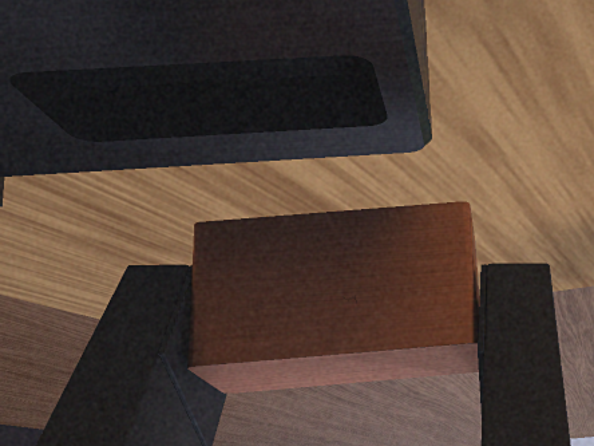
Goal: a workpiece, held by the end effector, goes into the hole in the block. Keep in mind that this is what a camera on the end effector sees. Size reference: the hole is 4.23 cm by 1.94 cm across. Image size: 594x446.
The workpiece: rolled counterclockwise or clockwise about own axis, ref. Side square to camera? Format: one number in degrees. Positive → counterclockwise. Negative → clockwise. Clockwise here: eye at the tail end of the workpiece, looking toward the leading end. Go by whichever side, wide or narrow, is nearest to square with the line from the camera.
+11

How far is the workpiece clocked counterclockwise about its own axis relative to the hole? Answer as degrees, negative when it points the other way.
+1

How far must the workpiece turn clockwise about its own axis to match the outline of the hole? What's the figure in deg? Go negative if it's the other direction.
+1

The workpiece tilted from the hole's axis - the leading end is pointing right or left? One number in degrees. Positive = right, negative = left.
+1

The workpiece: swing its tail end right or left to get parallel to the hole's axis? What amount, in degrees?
Right, 1 degree

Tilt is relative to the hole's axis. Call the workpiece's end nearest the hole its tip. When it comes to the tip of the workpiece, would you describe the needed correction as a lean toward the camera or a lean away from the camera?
Toward

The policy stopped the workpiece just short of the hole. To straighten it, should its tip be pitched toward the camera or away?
Its tip should be pitched toward the camera.

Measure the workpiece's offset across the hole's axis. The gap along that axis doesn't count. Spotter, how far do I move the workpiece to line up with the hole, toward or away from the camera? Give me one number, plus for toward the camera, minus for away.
+18 mm

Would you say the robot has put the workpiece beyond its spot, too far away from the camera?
Yes

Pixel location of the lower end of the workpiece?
(342, 233)

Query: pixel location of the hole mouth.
(213, 101)

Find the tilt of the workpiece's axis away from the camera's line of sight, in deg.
66 degrees

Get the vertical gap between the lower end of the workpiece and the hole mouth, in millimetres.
12 mm

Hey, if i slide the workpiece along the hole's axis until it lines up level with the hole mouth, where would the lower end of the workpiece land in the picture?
(340, 161)

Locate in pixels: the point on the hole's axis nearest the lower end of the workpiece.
(212, 186)
